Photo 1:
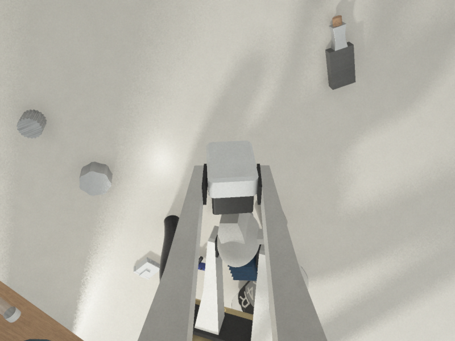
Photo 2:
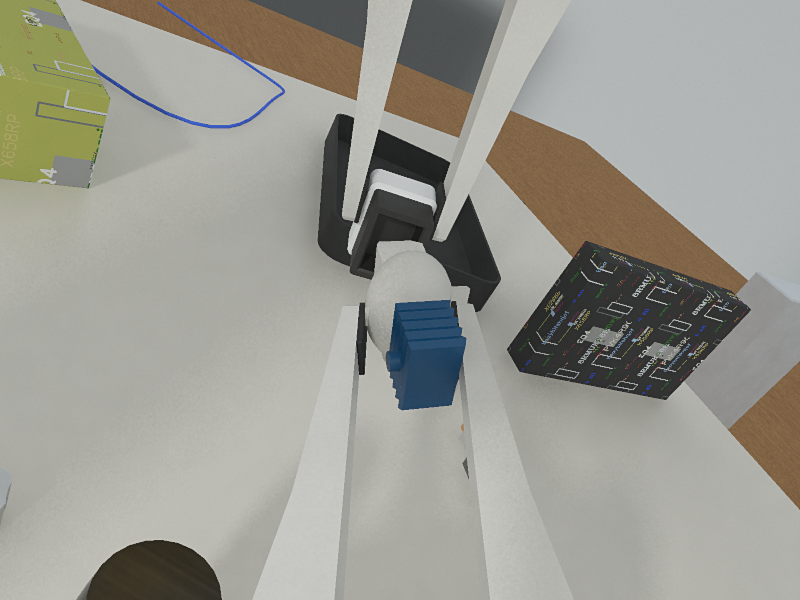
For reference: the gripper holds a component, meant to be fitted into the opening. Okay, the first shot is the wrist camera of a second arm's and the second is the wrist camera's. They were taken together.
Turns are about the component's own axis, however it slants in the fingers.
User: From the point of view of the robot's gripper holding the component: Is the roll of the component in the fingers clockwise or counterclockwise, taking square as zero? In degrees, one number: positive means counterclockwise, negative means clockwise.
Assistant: -7.1

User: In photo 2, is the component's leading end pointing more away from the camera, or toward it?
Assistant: Away

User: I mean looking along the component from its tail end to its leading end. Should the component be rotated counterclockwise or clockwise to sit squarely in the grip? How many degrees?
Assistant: 7.1° counterclockwise
